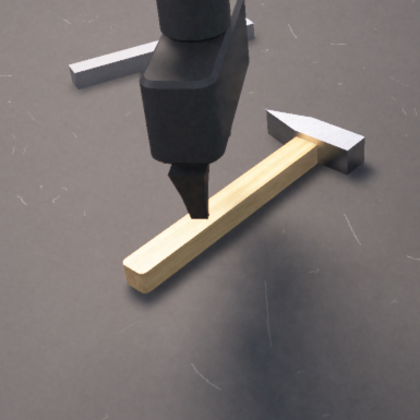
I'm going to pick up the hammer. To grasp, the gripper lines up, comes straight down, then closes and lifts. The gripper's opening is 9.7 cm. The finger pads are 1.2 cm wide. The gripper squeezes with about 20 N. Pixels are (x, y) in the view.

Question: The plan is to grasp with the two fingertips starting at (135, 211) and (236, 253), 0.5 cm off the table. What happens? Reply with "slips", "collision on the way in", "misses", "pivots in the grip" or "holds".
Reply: pivots in the grip
